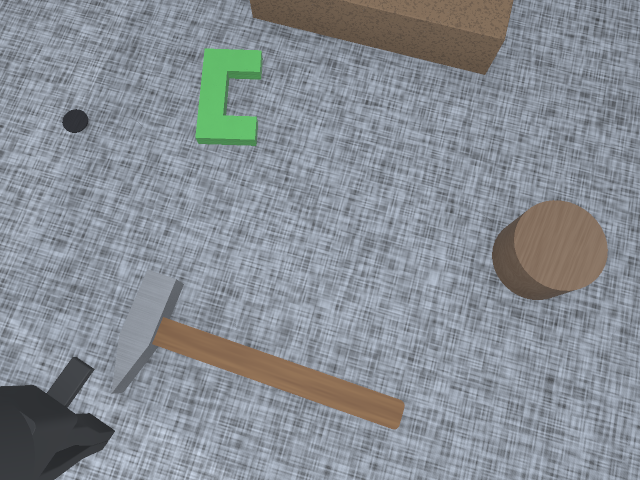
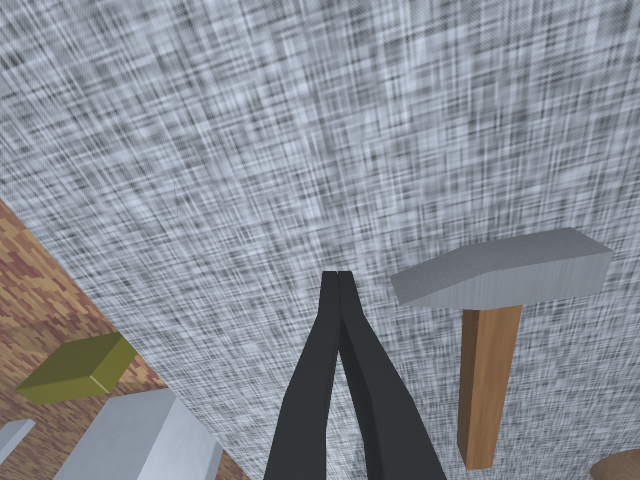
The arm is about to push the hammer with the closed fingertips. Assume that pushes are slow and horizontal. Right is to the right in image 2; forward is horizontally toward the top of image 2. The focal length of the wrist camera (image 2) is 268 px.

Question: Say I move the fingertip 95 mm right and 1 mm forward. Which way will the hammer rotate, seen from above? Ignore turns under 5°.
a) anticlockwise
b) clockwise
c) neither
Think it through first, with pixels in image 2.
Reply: The push goes from (336, 289) to (518, 288).
In image 2, it goes mostly right.
The center of mass is at (500, 291).
The push's line passes through the center of mass.
Pushing right, through the center of mass, slides it with almost no turn.
Answer: c

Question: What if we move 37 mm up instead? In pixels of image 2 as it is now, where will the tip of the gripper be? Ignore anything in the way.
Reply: (340, 348)

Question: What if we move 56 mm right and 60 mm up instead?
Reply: (515, 406)
